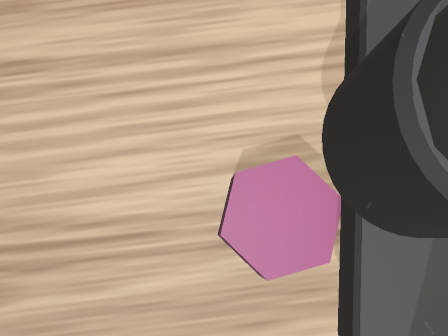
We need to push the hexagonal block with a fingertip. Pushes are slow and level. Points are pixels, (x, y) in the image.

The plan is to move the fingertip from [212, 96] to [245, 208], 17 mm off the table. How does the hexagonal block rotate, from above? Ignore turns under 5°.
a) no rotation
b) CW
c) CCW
c
